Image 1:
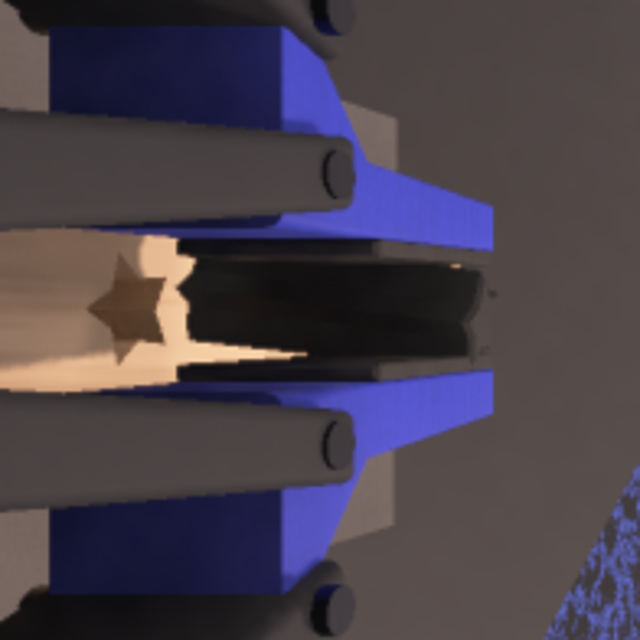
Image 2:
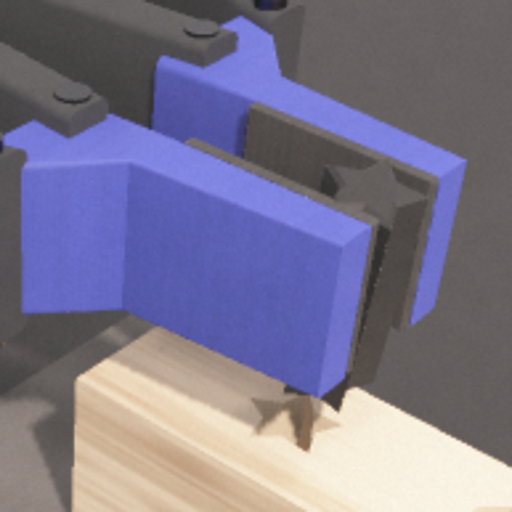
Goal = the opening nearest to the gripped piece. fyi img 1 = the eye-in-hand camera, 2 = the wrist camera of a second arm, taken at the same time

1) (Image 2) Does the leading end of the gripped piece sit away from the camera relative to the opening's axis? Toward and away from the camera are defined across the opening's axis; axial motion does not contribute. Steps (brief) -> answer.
Image 2: leading end at (323, 379), opening at (291, 420)
Image 1: leading end at (200, 287), opening at (131, 309)
Let g be the gap along the axis, d the offset away from image 2's camera, and s the offset to the right in image 2
s ≈ 3.1 mm
In image 2 it looks 5.8 mm out along the axis: 0.79 g + 0.61 d - 0.01 s = 5.8
In image 1 it looks 6.4 mm out along the axis: 0.8 g - 0.29 d + 0.52 s = 6.4
Solving: g = 6.4 mm, d = 1.2 mm
Final answer: yes
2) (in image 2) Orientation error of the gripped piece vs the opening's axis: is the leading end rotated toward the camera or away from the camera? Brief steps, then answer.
Leading end at (323, 379)
30 mm back along its center line: (369, 199)
If it were straight, that would be at (359, 169)
The difference has a component of 23.7 px toward the camera
At about 4.39 px/mm, that's 23.7 / 4.39 = 5.4 mm
Its back end leans asin(5.4 / 30) = 10° that way, so its leading end points away from the camera
Final answer: away
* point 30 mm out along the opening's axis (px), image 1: (393, 309)
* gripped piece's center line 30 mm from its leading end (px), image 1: (469, 320)
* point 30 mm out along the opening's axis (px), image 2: (323, 219)
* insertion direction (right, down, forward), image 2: [-0.05, 0.72, 0.69]
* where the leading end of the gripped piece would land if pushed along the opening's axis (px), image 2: (316, 418)
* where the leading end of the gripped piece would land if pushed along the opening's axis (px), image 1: (145, 287)
